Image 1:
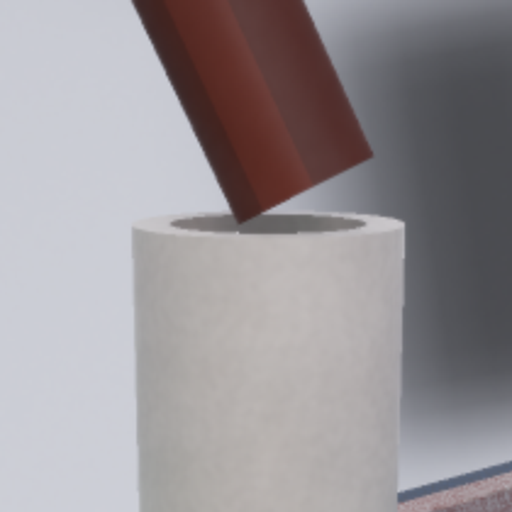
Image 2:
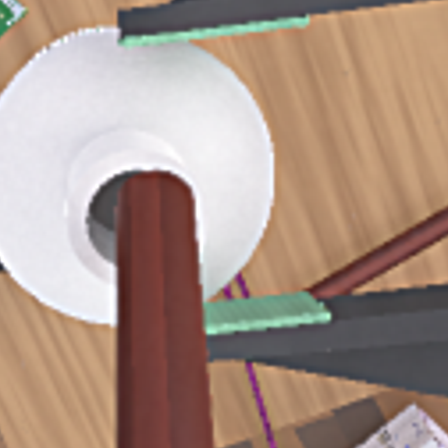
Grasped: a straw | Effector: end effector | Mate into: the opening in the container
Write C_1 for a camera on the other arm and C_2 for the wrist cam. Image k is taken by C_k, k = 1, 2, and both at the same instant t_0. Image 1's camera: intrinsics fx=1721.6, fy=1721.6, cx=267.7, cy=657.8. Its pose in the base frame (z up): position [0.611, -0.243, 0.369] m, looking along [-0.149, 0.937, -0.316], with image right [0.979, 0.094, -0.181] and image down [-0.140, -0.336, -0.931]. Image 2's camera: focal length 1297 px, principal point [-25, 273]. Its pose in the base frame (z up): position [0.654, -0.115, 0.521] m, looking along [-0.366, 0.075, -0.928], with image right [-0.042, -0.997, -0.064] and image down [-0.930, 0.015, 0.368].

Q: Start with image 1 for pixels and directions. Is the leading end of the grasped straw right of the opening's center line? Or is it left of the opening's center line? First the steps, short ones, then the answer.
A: Tip at [305, 191], opening at [268, 223]
Gap along the axis ≈ 2.3 mm
Pushed straight in, it lands at [305, 227]
Its miss has a component of 37.4 px right
Scale that way ≈ 14.89 px/mm
Offset = 37.4 / 14.89 = 2.5 mm
Final answer: right
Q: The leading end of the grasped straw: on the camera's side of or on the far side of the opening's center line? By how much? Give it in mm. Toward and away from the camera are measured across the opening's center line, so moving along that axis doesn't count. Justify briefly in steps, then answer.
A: Tip at [305, 191], opening at [268, 223]
Gap along the axis ≈ 2.3 mm
Pushed straight in, it lands at [305, 227]
Its miss has a component of 3.6 px towards the camera
Scale that way ≈ 1.51 px/mm
Offset = 3.6 / 1.51 = 2.4 mm
Final answer: camera's side, 2.4 mm
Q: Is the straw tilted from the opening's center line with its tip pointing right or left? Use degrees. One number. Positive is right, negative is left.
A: 26
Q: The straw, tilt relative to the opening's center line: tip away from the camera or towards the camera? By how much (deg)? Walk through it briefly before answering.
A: If it were straight, the straw would be seen about 85° from end-on
It's seen about 90° from end-on
Its tail end leans 90 - 85 = 5° away from the camera, so its tip points towards the camera
Final answer: towards, 5°
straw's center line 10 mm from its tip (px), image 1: [238, 47]
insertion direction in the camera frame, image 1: [0.00, 0.94, 0.34]
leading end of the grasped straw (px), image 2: [155, 202]
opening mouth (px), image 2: [137, 220]
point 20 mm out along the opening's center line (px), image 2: [146, 247]
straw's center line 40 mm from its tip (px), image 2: [163, 419]
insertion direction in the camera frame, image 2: [0.07, -0.19, 0.98]
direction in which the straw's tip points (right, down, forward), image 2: [0.09, -0.61, 0.79]
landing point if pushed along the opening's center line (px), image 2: [154, 199]
